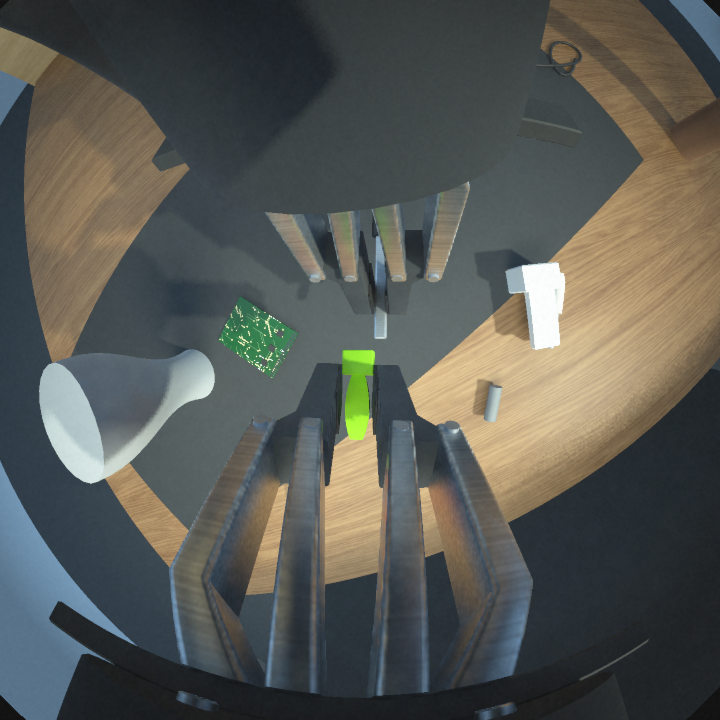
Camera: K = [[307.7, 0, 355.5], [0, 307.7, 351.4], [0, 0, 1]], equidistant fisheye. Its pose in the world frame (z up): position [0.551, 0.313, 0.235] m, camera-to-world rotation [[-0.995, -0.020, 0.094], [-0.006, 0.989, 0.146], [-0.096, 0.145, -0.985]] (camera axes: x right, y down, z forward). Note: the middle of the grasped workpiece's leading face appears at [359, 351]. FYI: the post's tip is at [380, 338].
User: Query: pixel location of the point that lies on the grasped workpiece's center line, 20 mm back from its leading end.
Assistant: [357, 397]
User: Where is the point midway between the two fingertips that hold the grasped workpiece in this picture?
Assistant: [357, 384]
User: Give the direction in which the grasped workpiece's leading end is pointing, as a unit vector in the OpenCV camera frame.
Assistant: [0.03, -0.99, 0.13]
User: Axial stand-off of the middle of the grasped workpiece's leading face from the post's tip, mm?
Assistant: 11.8 mm
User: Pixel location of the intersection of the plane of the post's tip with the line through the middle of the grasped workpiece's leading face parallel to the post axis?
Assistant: [360, 324]
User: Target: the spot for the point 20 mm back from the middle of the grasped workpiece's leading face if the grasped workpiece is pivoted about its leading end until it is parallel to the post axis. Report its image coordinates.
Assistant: [357, 397]
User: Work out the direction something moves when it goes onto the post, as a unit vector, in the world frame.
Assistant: [0.00, -0.96, -0.28]
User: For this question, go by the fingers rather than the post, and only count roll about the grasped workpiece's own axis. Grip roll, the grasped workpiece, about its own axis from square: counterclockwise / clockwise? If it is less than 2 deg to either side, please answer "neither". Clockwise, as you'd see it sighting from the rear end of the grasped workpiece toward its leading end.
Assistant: counterclockwise
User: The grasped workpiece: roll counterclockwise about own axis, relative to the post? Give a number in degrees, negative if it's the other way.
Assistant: -4
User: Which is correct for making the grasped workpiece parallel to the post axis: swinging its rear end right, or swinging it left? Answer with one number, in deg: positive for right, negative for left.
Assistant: 0
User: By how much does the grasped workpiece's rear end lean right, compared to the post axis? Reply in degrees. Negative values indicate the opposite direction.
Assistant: 0
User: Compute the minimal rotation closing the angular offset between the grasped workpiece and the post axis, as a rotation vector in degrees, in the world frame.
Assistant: [0, 0, 0]
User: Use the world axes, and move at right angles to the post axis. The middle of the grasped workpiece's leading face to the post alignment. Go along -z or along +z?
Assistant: -z
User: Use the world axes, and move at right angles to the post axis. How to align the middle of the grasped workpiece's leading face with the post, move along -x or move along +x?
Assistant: -x
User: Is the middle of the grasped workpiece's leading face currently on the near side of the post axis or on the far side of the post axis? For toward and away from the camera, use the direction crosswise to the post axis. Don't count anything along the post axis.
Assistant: near side
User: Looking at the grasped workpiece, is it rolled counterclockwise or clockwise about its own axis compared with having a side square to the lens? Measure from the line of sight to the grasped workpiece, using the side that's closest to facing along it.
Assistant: counterclockwise
